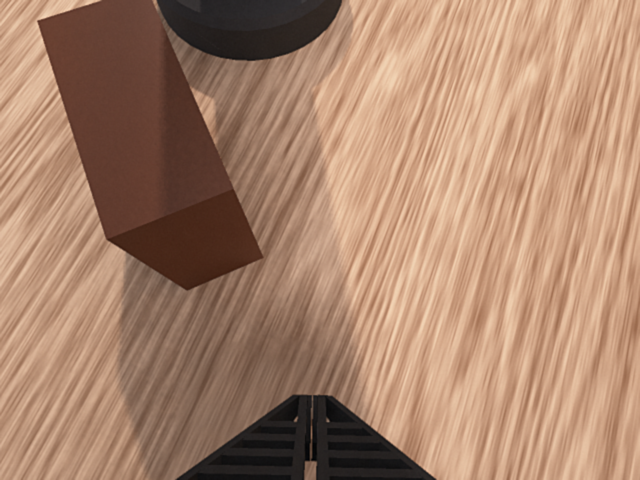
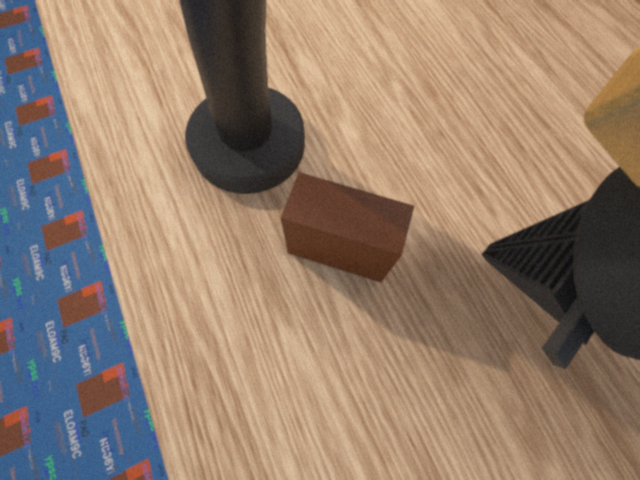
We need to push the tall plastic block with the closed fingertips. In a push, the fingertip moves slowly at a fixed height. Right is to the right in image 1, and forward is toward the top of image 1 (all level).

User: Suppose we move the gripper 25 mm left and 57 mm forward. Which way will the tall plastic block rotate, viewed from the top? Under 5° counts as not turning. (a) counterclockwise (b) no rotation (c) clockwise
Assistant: a

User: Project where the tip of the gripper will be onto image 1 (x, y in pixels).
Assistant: (229, 195)

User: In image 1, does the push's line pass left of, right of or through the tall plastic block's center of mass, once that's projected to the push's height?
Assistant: Right of it
